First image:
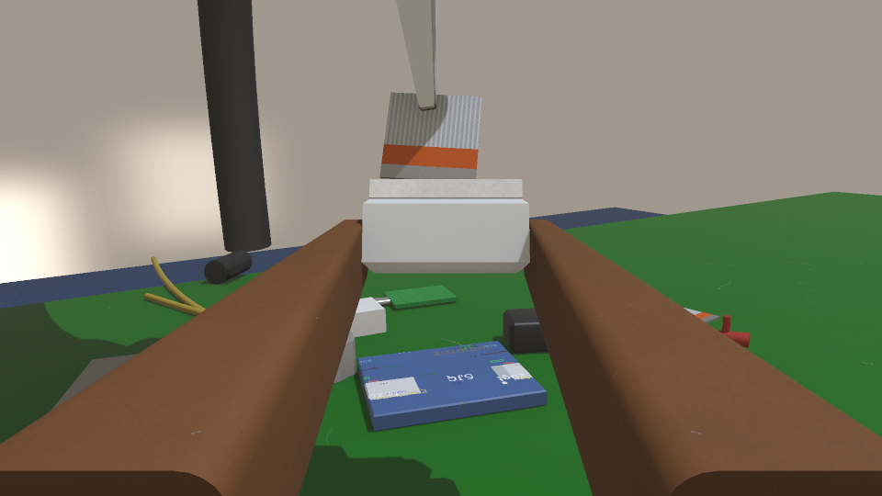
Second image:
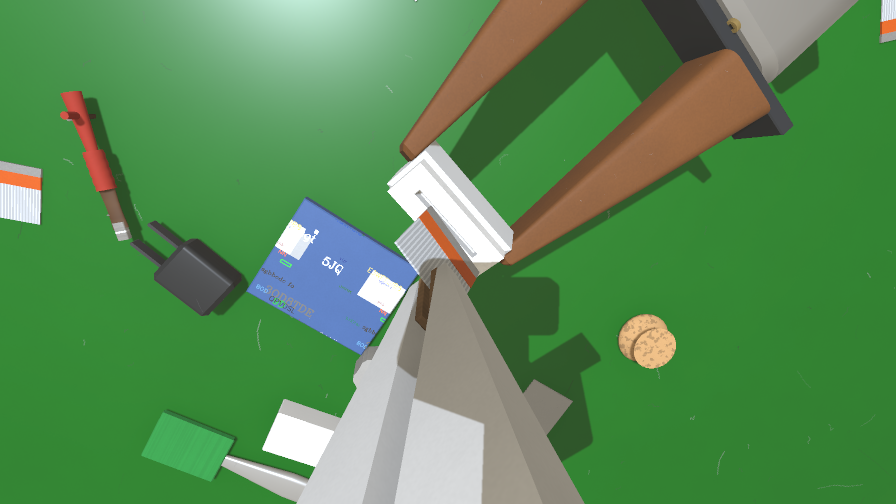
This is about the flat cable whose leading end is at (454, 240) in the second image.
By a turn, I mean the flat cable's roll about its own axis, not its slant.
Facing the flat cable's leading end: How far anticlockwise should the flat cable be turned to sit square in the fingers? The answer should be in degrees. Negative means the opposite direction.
-1
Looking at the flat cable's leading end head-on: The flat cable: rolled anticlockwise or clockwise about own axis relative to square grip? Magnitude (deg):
Anticlockwise, 1°
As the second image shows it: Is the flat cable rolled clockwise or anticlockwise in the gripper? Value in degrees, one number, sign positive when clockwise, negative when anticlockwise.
1
